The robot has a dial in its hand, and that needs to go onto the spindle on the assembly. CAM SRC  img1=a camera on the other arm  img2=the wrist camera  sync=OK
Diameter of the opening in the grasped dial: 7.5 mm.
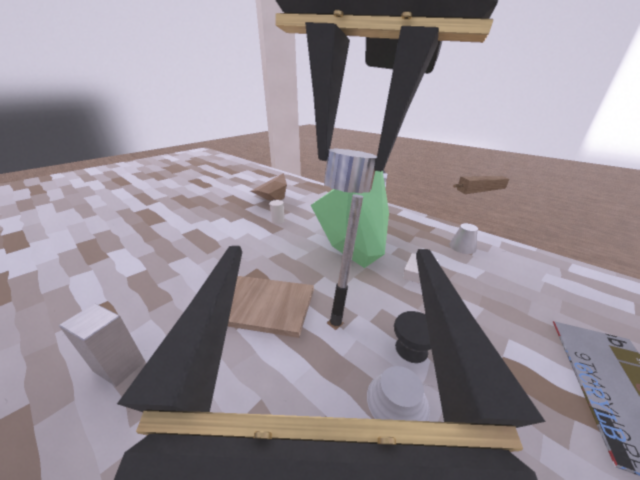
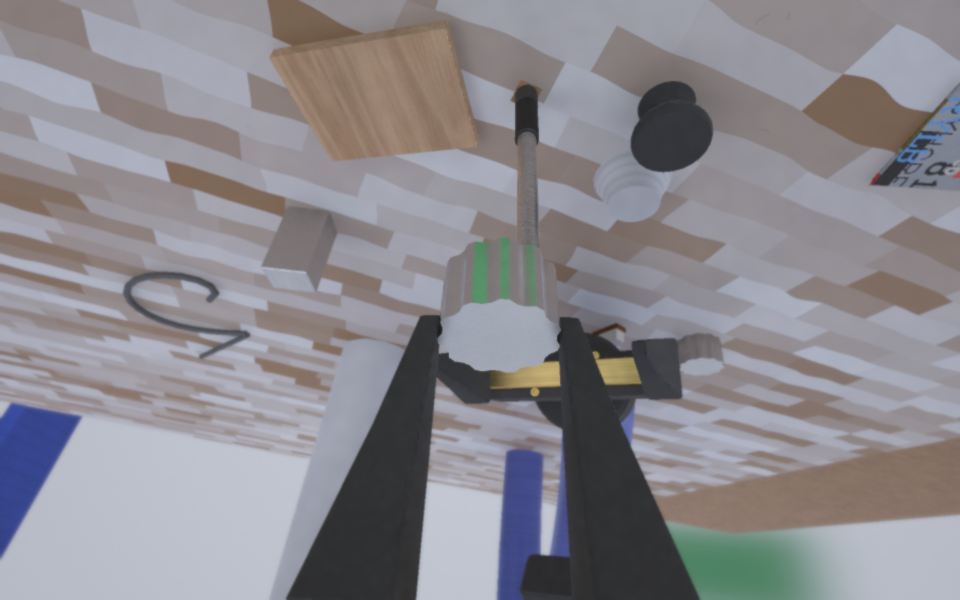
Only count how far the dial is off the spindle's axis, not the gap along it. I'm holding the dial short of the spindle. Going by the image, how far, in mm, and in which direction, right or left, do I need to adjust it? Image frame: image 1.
7.9 mm, right
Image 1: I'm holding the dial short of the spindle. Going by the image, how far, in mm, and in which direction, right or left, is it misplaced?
7.9 mm, left
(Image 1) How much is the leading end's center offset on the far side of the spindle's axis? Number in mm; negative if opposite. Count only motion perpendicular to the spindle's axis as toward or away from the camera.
2.3
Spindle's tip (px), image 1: [357, 196]
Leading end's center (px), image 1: [347, 186]
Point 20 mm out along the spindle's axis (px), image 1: [363, 165]
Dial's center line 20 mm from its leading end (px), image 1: [352, 154]
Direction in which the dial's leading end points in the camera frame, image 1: [-0.12, 0.89, 0.44]
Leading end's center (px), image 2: [499, 279]
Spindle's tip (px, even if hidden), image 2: [528, 269]
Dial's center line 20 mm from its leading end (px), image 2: [499, 336]
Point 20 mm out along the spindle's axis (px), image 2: [529, 322]
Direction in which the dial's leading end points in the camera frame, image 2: [0.03, -0.77, 0.64]
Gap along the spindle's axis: 4.9 mm
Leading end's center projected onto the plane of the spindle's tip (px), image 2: [500, 267]
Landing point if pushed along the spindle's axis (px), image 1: [346, 193]
